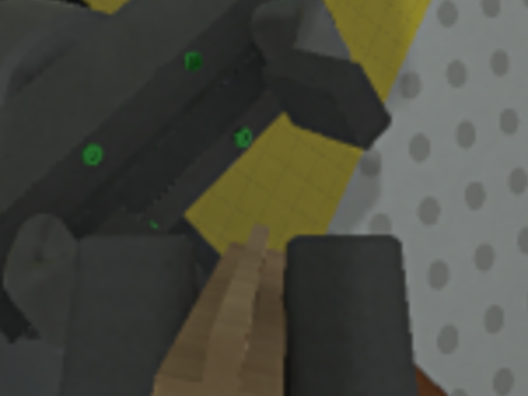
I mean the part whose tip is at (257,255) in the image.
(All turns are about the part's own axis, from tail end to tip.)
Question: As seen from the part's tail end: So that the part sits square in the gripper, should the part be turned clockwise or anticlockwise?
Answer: Anticlockwise
